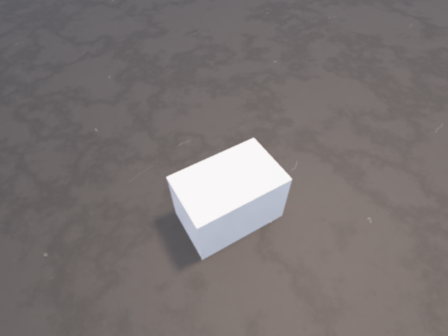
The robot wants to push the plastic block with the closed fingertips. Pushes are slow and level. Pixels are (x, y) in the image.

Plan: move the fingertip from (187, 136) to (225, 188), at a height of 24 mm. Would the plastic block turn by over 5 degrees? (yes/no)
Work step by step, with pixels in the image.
In the image, it goes mostly down.
The center of mass is at (228, 197). Projected to the push's height, it's at (228, 192).
The push's line passes through the center of mass.
Pushing down, through the center of mass, slides it with almost no turn.
Answer: no
